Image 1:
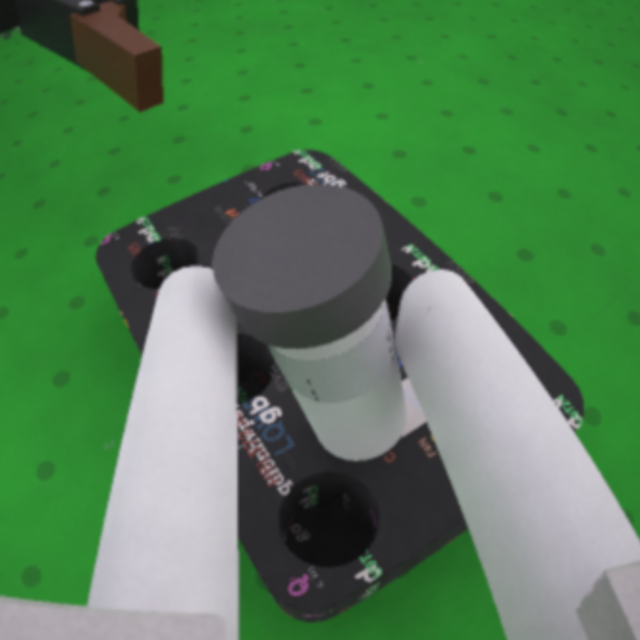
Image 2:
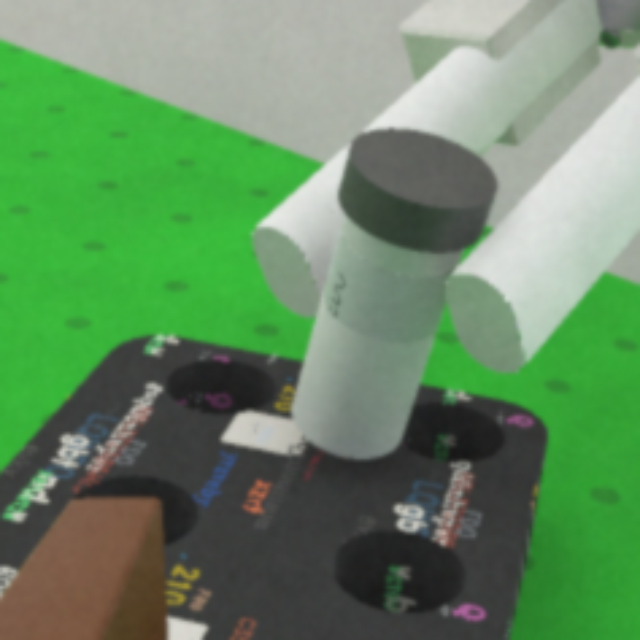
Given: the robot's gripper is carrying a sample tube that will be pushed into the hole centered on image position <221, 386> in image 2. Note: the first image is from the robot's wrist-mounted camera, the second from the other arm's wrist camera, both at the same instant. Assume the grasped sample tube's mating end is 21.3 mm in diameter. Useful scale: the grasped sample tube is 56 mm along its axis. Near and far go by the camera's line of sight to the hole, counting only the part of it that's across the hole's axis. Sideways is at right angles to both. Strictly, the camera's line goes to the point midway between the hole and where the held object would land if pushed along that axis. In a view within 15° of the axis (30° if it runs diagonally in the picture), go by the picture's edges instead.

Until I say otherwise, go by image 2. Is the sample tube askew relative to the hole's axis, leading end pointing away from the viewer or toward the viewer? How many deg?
9 degrees away
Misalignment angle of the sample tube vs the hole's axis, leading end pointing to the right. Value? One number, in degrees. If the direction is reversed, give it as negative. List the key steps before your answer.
Leading end at (346, 423)
50 mm back along its center line: (414, 198)
If it were straight, that would be at (371, 174)
The difference has a component of 42.1 px to the right
At about 5.87 px/mm, that's 42.1 / 5.87 = 7.2 mm
Its top leans asin(7.2 / 50) = 8° that way, so its leading end points to the left
Answer: -8
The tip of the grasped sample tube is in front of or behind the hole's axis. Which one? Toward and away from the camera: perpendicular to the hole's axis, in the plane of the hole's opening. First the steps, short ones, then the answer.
Image 2: leading end at (346, 423), hole at (221, 386)
Image 1: leading end at (361, 418), hole at (489, 413)
Let g be the gap along the axis, d the offset away from image 2's camera, and s the offset to the right in image 2
s ≈ 24.8 mm
In image 2 it looks -6.0 mm out along the axis: 0.87 g + 0.49 d - 0.03 s = -6.0
In image 1 it looks -25.0 mm across the axis (right is positive): 0.99 d - 0.17 s = -25.0
Solving: g = 5.8 mm, d = -21.0 mm
Answer: in front
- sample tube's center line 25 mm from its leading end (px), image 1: (339, 359)
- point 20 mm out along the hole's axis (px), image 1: (512, 368)
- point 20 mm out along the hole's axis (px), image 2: (226, 297)
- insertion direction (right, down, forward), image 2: [-0.10, 0.91, 0.41]
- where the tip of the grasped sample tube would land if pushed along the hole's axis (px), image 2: (343, 450)
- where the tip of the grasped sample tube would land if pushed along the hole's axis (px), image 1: (359, 429)
